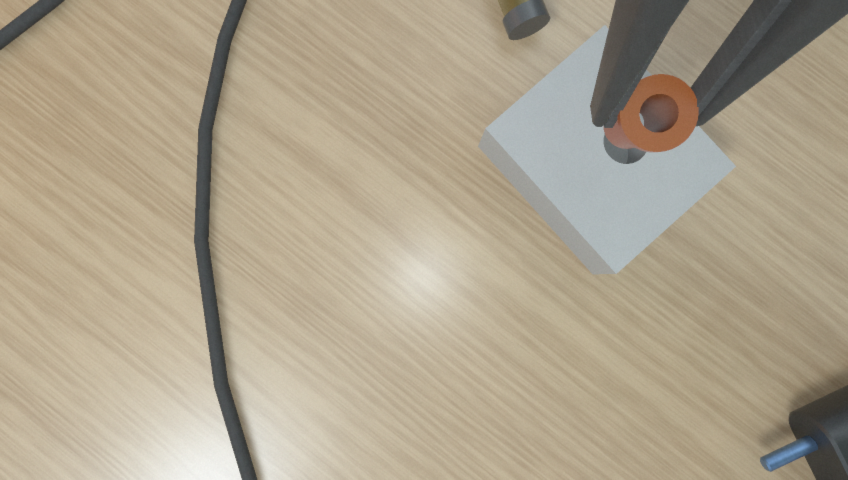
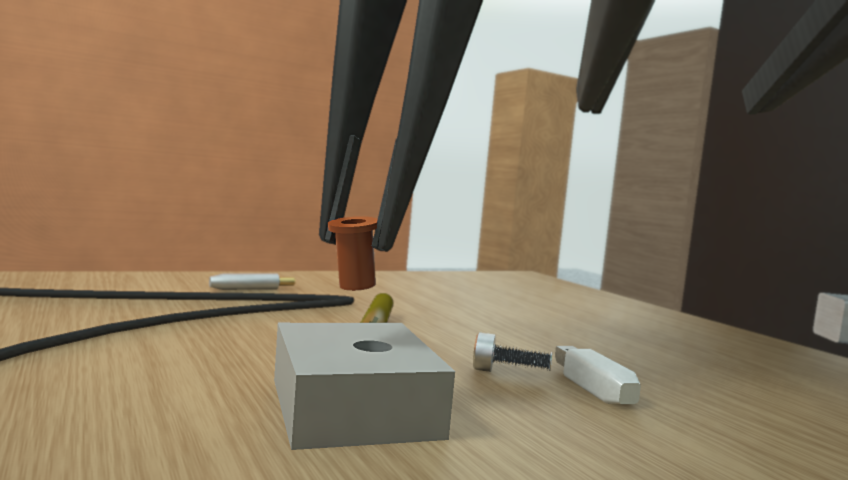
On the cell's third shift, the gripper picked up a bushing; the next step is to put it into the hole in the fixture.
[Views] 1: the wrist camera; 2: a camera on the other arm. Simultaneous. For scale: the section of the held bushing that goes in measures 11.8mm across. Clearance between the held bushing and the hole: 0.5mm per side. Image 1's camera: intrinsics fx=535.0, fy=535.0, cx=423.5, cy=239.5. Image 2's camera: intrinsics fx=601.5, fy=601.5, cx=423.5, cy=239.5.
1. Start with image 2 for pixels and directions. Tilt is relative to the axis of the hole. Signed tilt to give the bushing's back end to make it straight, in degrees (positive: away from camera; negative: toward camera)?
+7°

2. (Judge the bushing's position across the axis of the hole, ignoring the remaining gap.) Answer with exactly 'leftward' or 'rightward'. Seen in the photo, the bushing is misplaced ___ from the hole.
leftward

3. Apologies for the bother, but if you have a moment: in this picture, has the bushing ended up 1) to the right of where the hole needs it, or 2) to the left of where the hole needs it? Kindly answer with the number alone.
2

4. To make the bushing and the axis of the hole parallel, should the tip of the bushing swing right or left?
Left

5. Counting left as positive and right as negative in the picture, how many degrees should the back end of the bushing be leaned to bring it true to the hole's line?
-8°

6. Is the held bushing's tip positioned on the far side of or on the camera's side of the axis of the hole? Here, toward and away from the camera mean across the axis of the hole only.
Far side

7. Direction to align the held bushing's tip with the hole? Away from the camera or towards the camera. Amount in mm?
Towards, 3 mm

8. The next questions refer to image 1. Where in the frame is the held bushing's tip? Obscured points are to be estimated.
(627, 124)

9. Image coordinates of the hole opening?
(626, 141)

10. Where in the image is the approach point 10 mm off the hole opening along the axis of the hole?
(640, 132)

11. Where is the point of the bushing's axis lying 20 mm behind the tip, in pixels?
(657, 113)

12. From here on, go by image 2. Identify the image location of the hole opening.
(372, 346)

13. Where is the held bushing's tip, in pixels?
(357, 284)

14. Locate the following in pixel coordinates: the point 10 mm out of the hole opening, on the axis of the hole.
(375, 315)

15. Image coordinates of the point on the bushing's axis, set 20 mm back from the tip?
(353, 224)

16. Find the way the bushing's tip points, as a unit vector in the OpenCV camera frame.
[0.04, 0.97, 0.23]

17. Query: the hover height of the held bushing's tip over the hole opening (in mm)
19 mm

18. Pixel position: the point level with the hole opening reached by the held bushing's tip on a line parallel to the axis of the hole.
(353, 342)

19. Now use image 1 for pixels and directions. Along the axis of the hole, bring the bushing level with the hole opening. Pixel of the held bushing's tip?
(602, 143)
